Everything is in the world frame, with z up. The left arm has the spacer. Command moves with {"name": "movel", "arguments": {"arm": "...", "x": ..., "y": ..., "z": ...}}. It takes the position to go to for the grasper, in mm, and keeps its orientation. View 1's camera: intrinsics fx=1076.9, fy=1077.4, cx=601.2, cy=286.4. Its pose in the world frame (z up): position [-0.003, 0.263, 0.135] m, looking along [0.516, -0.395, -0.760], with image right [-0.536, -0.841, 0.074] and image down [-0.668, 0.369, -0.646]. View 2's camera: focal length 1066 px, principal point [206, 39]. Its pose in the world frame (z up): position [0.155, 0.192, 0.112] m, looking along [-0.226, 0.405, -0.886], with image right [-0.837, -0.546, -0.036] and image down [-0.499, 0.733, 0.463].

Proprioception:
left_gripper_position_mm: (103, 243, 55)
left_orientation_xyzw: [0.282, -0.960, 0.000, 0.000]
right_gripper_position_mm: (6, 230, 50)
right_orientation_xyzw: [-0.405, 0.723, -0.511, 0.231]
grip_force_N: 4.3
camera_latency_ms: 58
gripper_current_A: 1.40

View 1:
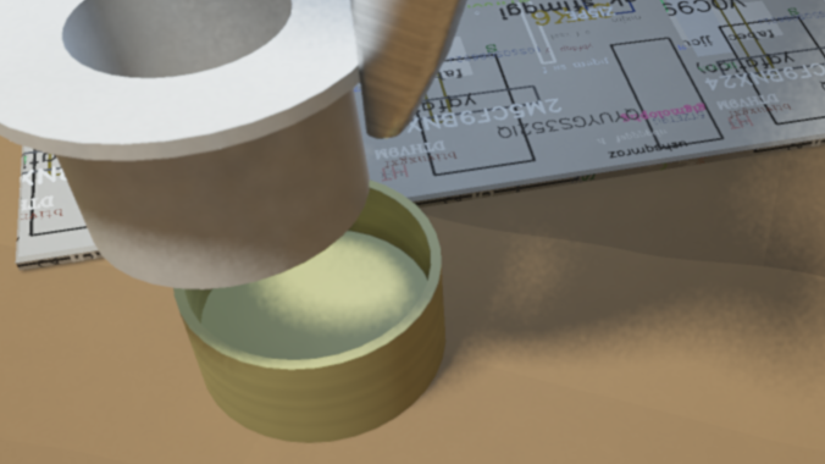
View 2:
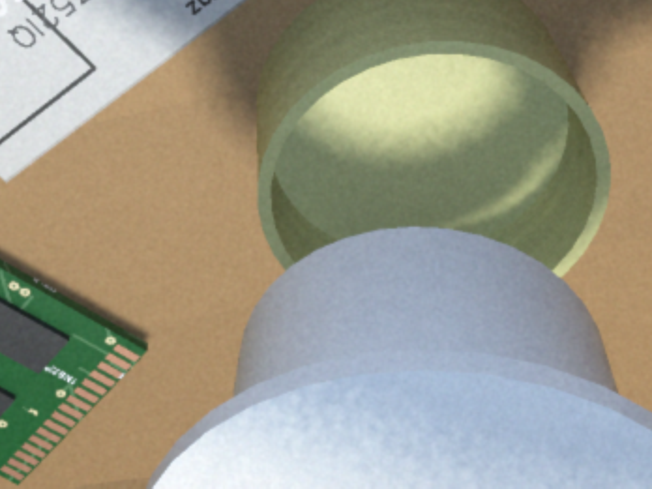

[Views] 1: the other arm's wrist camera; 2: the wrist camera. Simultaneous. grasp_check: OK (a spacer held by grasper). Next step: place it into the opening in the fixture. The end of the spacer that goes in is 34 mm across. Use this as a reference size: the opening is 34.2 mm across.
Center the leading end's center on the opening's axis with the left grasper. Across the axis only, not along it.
{"name": "movel", "arguments": {"arm": "left", "x": 104, "y": 235, "z": 55}}
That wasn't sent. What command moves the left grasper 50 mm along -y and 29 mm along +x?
{"name": "movel", "arguments": {"arm": "left", "x": 132, "y": 193, "z": 55}}
